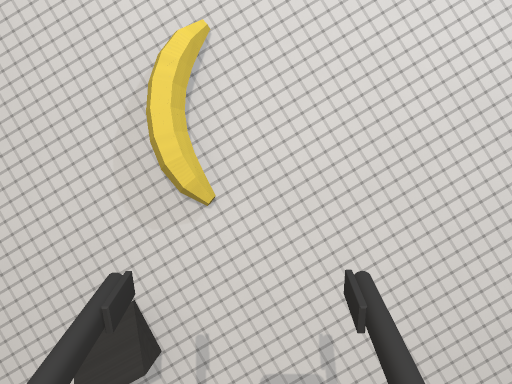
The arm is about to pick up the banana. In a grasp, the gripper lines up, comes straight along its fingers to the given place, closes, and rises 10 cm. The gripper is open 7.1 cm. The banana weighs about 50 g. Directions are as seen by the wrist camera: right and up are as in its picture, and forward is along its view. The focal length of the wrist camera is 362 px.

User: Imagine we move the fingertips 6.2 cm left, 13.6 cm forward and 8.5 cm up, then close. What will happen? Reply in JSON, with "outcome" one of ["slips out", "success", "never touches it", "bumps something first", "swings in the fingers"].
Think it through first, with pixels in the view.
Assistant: Open fingertips: (111, 116) and (209, 114)
Their height above the table: 0.9 cm
Way in: clear.
The fingers overlap it by 1.7 cm from their tips.
Width at the pads: 2.7 cm
Once gripped, the pads press on it head-on.
Weight: about 50 g
Center of mass: (175, 111)
The pads can hold that.
Answer: {"outcome": "success"}
